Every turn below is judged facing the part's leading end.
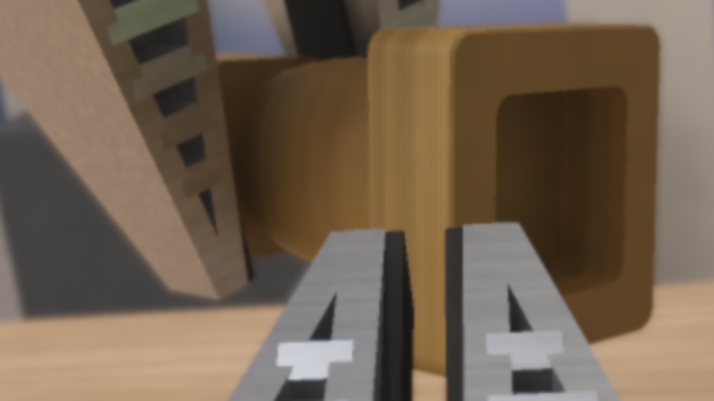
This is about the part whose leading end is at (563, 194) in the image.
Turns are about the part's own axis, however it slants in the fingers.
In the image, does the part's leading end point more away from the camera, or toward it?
toward
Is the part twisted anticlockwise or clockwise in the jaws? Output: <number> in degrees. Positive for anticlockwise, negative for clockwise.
-17
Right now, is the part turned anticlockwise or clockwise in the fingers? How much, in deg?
clockwise, 17 deg
